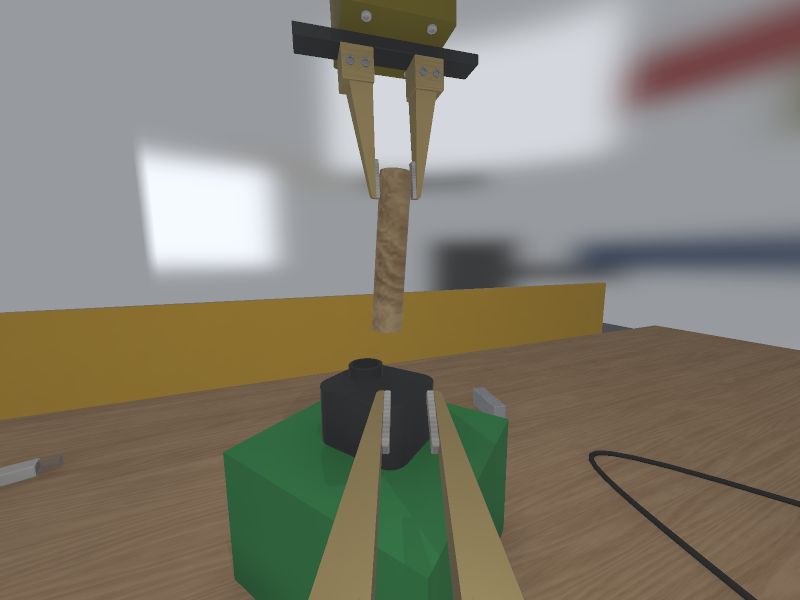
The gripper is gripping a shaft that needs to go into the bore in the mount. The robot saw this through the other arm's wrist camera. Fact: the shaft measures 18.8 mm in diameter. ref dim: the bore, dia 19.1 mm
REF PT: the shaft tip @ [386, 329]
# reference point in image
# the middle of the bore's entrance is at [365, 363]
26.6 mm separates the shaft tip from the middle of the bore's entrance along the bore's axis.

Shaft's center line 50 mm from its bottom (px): [391, 248]
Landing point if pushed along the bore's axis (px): [386, 369]
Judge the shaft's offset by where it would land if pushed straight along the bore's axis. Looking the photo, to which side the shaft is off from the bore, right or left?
Right
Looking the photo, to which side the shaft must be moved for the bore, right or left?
Left
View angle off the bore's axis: 71°
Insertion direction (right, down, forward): [0.01, 0.99, 0.13]
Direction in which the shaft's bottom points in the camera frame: [-0.06, 0.99, 0.14]
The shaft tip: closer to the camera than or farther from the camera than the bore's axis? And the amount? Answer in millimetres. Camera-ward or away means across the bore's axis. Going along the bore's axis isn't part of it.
Closer, 12.8 mm
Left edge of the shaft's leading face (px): [371, 328]
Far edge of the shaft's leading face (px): [385, 325]
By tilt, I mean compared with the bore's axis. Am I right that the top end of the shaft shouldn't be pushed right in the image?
Yes
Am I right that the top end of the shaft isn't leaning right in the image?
No
